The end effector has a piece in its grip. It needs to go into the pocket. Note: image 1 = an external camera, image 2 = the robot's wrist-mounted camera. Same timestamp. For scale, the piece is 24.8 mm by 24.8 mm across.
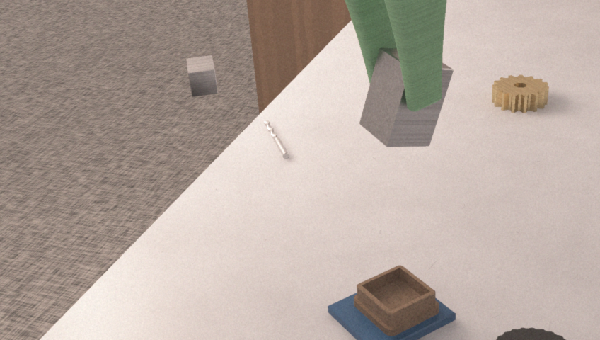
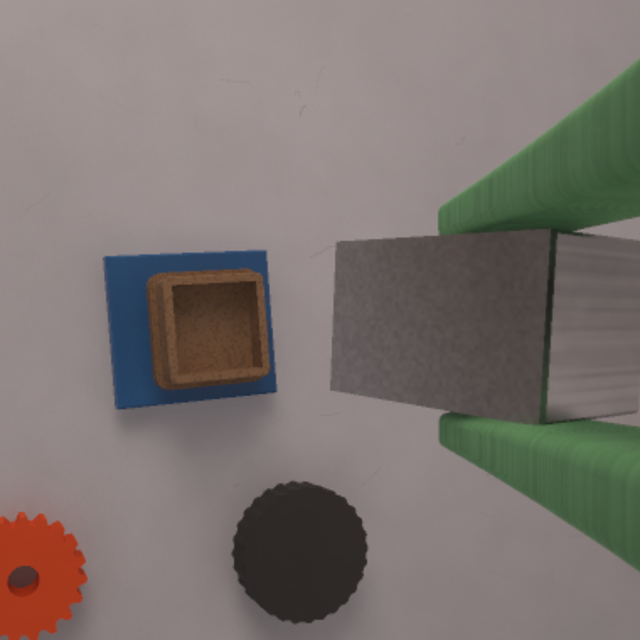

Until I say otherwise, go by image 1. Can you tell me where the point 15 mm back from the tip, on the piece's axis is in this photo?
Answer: (402, 106)
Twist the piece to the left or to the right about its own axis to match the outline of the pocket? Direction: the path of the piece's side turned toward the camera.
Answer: Right
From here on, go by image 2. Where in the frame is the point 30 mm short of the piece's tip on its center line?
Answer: (537, 325)
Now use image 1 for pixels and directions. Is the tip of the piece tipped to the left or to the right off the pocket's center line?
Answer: Left
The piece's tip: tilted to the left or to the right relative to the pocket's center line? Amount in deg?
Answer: Left, 16°
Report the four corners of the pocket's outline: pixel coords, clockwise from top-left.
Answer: (361, 285), (399, 267), (430, 291), (391, 310)
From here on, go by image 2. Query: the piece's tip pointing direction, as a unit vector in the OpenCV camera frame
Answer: [-0.58, -0.08, 0.81]
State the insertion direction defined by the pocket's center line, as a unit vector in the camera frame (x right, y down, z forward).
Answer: [-0.33, 0.00, 0.94]
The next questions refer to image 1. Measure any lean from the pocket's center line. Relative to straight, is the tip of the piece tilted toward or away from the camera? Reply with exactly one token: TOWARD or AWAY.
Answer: TOWARD
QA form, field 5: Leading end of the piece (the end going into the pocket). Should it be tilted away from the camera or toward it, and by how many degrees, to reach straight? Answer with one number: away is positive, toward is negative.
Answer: 5°
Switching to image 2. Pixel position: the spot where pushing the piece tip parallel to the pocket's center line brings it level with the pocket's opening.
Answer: (217, 330)
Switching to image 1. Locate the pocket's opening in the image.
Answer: (395, 288)
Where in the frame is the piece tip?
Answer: (393, 135)
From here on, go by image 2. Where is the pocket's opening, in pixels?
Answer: (218, 327)
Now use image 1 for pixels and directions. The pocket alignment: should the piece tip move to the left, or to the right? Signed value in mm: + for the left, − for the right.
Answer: 0
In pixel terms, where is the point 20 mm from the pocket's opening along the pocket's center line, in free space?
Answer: (395, 258)
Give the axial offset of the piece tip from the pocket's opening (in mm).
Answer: 92 mm
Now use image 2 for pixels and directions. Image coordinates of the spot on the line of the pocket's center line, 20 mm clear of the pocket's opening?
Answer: (241, 325)
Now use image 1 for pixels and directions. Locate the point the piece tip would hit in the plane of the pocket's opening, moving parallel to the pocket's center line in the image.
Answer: (396, 289)
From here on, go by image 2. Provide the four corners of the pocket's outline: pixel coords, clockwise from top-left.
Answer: (171, 285), (256, 280), (262, 367), (178, 375)
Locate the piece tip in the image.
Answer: (382, 316)
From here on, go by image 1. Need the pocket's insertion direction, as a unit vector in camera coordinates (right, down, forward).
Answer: [0.08, 0.87, 0.49]
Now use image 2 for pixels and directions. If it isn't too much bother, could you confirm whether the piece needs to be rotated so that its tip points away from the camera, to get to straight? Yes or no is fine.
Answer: Yes
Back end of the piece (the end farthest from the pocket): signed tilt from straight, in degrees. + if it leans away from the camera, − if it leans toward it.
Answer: 16°
